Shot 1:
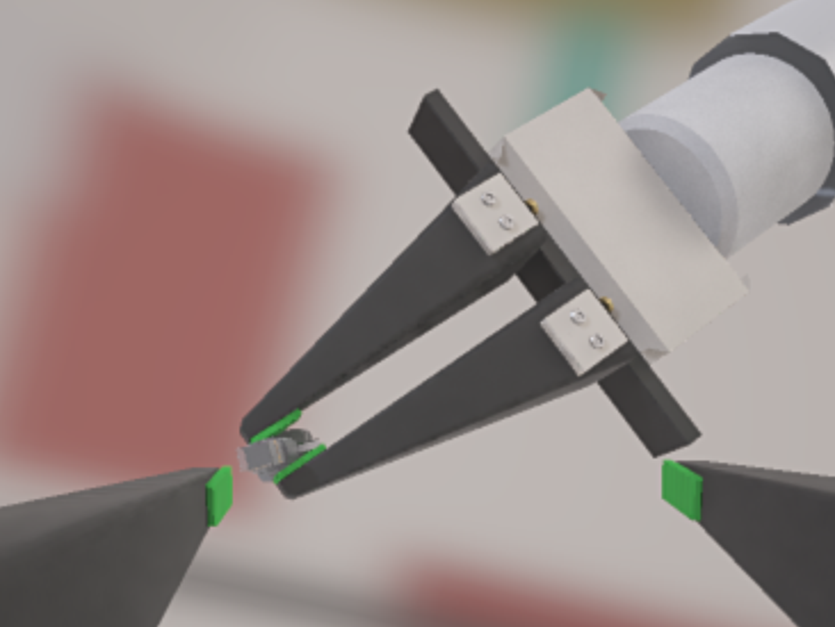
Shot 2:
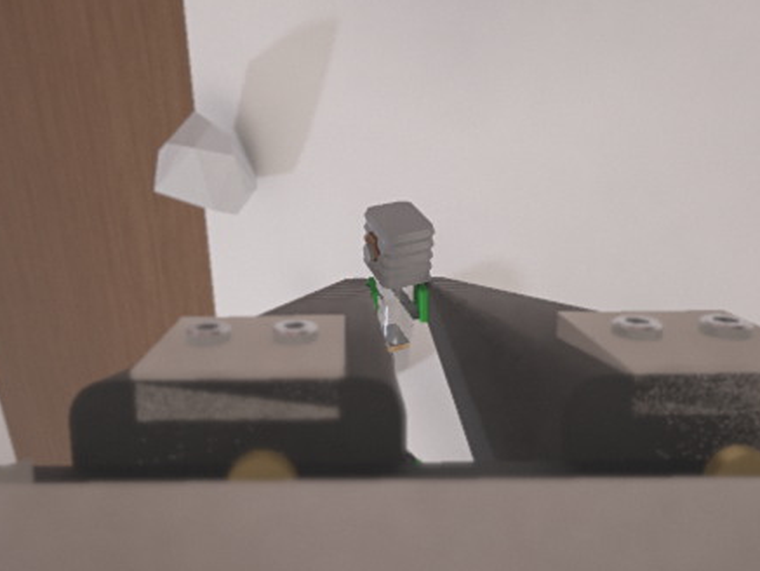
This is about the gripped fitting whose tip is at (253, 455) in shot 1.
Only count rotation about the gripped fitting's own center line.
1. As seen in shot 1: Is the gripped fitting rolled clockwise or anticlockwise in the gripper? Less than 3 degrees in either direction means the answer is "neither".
clockwise
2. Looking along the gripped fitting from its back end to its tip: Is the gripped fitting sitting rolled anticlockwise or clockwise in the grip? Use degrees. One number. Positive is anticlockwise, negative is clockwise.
20
